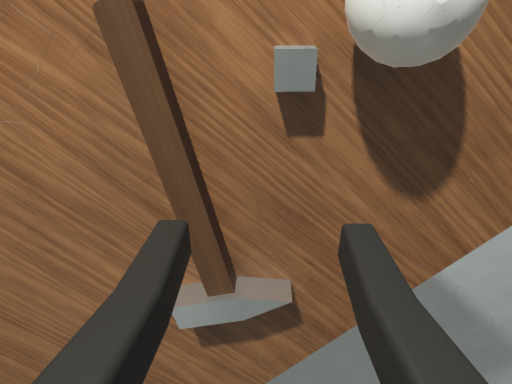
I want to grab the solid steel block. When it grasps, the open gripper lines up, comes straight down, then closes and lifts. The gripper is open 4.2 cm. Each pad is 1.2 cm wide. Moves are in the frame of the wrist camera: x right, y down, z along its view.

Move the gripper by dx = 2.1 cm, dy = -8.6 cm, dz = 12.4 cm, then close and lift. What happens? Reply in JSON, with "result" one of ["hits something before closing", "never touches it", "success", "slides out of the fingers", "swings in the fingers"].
{"result": "success"}

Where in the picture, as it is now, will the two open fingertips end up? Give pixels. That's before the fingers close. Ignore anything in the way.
(259, 79) and (325, 79)

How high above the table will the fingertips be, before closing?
0.8 cm

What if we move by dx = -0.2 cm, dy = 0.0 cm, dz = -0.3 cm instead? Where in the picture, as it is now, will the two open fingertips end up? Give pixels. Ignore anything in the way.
(181, 239) and (335, 243)

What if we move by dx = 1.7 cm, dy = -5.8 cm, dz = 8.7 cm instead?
(252, 108) and (331, 108)

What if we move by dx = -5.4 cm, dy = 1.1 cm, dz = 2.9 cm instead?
(57, 258) and (170, 261)
